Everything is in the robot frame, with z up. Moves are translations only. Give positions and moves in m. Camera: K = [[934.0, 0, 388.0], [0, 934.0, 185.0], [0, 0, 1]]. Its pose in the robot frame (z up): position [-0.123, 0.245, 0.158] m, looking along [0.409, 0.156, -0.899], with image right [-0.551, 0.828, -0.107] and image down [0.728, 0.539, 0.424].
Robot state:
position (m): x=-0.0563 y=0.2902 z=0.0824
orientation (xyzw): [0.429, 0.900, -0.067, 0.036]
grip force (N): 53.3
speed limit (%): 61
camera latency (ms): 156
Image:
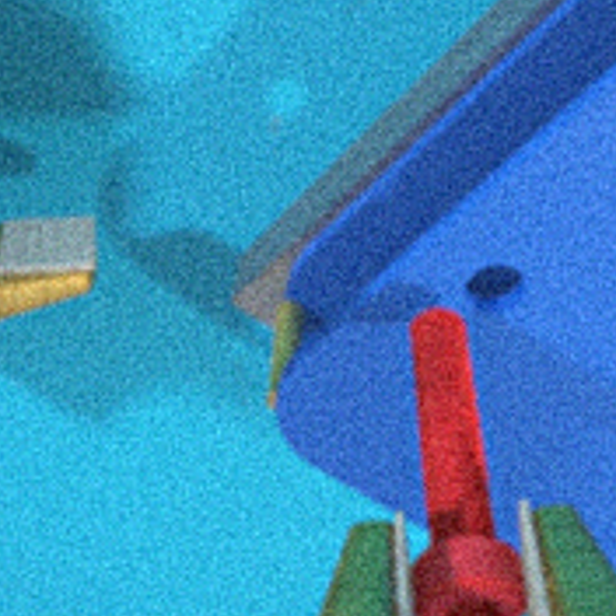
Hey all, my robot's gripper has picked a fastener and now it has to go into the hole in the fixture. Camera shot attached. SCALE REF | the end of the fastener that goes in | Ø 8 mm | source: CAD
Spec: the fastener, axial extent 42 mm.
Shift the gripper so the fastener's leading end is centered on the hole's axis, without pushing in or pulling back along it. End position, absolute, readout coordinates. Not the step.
x=-0.0636 y=0.2959 z=0.0815
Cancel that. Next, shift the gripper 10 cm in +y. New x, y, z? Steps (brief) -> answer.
Now at x=-0.0563 y=0.2902 z=0.0824
Move by x=0.0000 y=0.1000 z=0.0000
x: -0.0563 + 0.0000 = -0.0563
y: 0.2902 + 0.1000 = 0.3902
z: 0.0824 + 0.0000 = 0.0824
=> x=-0.0563 y=0.3902 z=0.0824
